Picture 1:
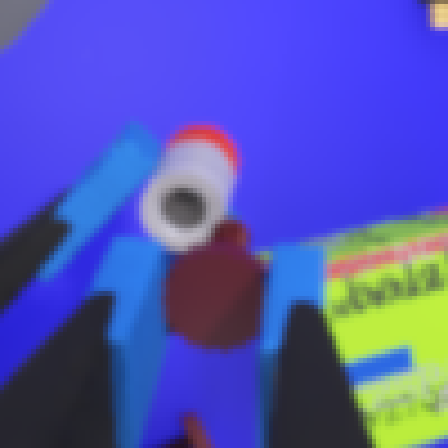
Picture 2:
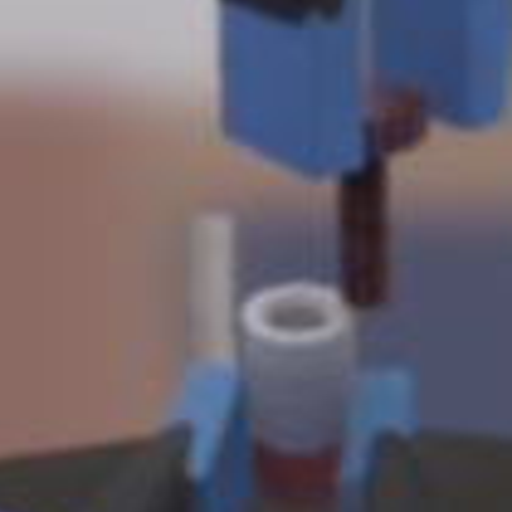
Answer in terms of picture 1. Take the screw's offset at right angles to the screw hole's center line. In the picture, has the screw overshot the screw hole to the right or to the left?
It has overshot to the right.
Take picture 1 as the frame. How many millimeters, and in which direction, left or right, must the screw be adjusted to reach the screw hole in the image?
7.8 mm, left
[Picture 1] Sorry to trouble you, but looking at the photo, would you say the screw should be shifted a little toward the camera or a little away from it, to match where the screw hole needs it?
toward
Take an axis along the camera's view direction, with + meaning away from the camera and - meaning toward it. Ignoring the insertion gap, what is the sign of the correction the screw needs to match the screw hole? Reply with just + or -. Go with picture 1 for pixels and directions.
-
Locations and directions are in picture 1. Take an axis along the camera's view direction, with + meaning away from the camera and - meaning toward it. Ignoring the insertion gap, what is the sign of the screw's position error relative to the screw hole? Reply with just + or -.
+
